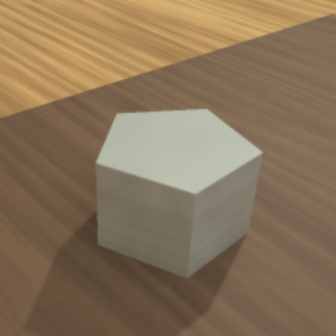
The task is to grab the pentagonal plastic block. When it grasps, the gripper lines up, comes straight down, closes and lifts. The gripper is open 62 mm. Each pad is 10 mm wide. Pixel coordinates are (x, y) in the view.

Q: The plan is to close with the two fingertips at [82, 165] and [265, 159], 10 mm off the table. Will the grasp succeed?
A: Yes
